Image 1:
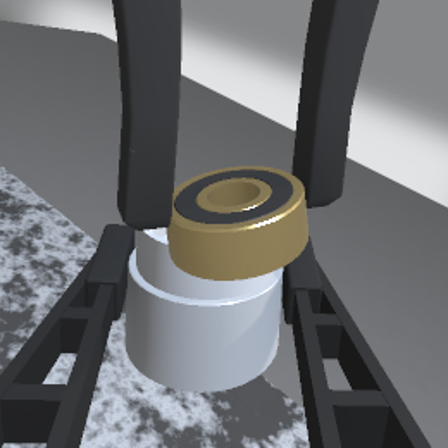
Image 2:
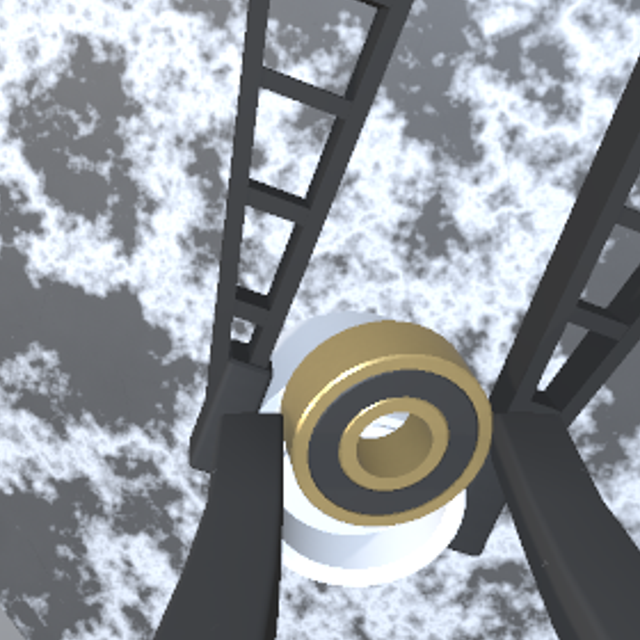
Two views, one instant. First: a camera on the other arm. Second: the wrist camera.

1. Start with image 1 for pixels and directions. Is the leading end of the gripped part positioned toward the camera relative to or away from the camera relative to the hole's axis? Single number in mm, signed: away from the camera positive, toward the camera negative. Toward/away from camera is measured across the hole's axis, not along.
-17.4
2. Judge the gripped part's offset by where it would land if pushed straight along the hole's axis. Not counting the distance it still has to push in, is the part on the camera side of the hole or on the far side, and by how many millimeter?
On the camera side, 17.4 mm.
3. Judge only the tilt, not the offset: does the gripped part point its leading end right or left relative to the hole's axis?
Right
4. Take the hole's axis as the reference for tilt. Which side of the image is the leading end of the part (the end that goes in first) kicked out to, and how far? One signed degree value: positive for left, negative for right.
-10°
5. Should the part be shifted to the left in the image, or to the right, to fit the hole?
It should be shifted to the left.
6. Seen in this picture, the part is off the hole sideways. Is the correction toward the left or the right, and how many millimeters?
Toward the left, 5.8 mm
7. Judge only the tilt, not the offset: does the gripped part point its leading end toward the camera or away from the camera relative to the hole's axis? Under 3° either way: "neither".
Away
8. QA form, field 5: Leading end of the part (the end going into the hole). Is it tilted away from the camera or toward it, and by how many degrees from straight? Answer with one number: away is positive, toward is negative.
4°
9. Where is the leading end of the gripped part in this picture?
[239, 237]
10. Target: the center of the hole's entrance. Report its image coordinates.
[208, 216]
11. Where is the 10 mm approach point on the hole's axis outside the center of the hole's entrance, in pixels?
[211, 169]
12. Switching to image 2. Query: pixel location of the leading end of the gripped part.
[376, 406]
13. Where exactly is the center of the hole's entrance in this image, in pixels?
[357, 504]
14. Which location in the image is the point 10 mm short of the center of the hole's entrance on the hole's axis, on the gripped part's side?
[362, 557]
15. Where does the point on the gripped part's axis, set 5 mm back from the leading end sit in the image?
[387, 430]
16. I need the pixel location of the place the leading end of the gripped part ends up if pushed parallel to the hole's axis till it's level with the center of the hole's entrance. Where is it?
[373, 387]
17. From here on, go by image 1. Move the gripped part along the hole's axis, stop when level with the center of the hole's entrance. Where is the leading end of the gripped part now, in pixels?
[237, 261]
